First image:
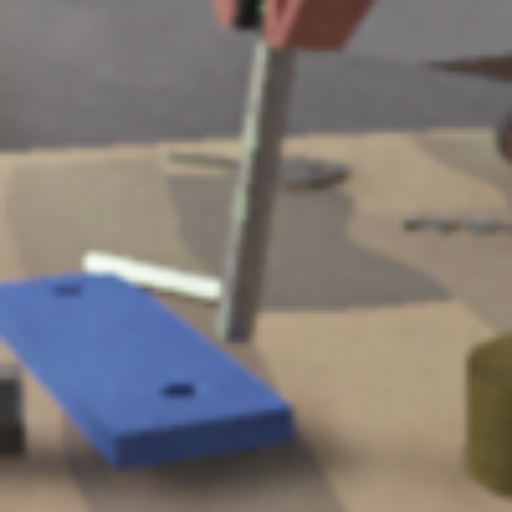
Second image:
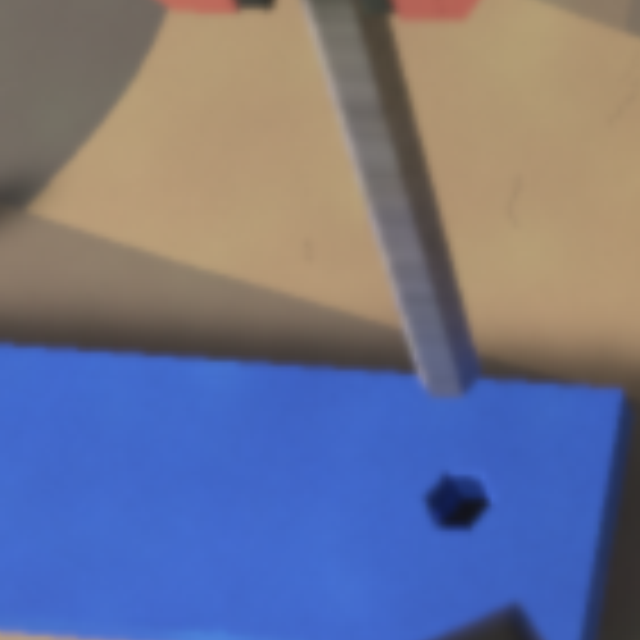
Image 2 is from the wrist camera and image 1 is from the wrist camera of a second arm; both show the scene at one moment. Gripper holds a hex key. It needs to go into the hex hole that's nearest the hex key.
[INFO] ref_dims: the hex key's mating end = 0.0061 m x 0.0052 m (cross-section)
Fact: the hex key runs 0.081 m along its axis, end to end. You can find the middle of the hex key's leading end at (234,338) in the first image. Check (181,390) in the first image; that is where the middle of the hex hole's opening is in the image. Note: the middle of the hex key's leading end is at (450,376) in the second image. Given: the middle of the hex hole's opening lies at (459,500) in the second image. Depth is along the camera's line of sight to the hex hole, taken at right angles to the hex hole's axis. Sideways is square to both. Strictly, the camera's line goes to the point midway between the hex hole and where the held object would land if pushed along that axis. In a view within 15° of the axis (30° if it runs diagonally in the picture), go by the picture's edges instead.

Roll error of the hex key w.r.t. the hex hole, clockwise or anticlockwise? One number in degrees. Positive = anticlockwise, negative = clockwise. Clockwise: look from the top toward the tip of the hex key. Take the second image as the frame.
+6
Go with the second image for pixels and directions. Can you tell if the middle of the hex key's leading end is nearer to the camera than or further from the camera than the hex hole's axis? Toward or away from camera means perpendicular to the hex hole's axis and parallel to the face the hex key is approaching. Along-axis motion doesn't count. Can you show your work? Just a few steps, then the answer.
The second image: tip at (450,376), hex hole at (459,500)
The first image: tip at (234,338), hex hole at (181,390)
Let g be the gap along the axis, d the offset away from the second image's camera, and s the offset to the right in the second image
s ≈ 5.4 mm
In the second image it looks 10.1 mm out along the axis: 0.49 g + 0.87 d - 0.03 s = 10.1
In the first image it looks 8.0 mm out along the axis: 0.94 g + 0.28 d - 0.18 s = 8.0
Solving: g = 7.2 mm, d = 7.7 mm
=> further
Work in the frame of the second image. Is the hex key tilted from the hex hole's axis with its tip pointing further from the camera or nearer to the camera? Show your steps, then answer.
If it were straight, the hex key would be seen about 33° from end-on
It's seen about 37° from end-on
Its top leans 37 - 33 = 4° further from the camera, so its tip points nearer to the camera
=> nearer
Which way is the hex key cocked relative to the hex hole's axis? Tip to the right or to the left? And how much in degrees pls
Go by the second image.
left, 9°
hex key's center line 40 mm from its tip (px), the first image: (271,90)
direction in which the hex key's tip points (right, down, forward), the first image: [-0.15, 0.92, 0.36]
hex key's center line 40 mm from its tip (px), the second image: (357,51)
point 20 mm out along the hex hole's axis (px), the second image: (394,402)
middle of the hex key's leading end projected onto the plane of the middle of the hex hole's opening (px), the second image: (471,411)
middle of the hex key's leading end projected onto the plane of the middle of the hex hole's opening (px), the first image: (235,380)
